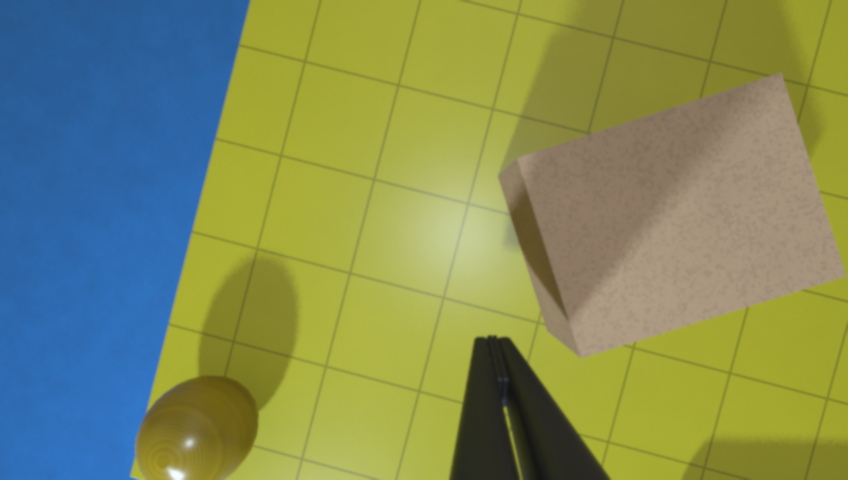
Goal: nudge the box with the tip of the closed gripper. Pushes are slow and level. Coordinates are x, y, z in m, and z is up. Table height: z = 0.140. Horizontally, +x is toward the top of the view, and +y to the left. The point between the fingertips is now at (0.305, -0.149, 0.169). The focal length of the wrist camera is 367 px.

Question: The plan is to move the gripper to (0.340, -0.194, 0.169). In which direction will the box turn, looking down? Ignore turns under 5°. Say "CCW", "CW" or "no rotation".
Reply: no rotation

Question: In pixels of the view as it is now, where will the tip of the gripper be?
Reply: (611, 256)

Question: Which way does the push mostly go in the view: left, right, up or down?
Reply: right

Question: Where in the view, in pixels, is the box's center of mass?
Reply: (648, 219)

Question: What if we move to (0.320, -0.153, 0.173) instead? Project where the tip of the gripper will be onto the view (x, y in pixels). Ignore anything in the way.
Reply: (503, 310)

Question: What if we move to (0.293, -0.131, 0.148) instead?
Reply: (442, 360)
